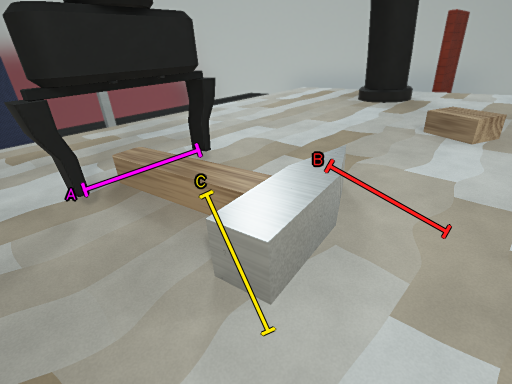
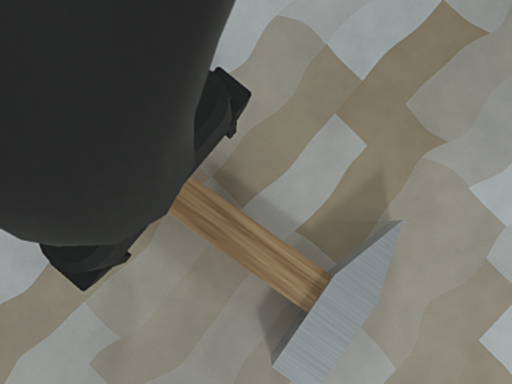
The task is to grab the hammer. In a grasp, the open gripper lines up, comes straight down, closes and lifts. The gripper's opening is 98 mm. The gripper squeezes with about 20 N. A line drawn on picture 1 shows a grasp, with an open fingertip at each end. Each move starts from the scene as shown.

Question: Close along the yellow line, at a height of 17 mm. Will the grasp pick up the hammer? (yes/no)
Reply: no

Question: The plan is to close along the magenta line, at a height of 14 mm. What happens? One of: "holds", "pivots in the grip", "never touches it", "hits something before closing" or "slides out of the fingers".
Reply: pivots in the grip

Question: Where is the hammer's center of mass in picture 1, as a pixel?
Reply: (284, 206)
